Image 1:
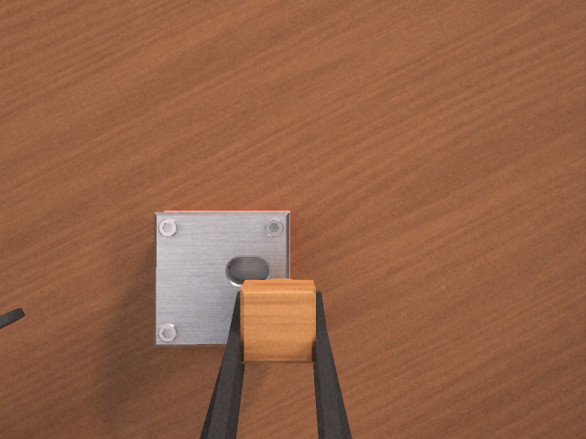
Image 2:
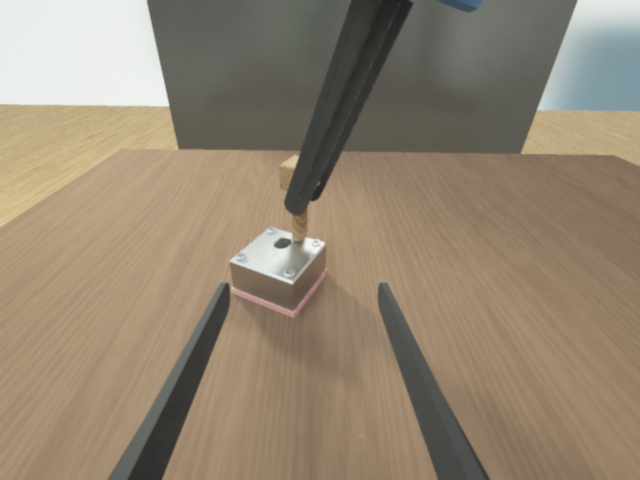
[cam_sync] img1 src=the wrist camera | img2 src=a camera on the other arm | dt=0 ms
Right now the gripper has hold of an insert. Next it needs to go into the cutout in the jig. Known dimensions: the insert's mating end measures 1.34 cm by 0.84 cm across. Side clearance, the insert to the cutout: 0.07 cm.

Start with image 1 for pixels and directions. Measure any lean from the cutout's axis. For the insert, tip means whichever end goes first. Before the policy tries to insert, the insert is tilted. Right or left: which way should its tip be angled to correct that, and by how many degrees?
Left, 2 degrees
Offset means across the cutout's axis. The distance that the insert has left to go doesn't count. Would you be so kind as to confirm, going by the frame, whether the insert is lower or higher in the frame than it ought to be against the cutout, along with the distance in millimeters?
Lower, 6.7 mm
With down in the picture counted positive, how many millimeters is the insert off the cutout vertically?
6.7 mm
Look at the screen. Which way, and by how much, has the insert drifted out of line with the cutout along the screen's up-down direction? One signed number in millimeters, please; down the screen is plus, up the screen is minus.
+6.7 mm
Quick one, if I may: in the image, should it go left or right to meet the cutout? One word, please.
left
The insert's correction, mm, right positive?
-11.4 mm
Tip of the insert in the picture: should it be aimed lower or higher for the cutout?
lower
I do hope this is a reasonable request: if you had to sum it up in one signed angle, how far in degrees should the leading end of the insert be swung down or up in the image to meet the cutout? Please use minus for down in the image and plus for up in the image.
-2°
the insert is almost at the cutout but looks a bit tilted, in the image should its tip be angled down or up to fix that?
its tip should be angled down.
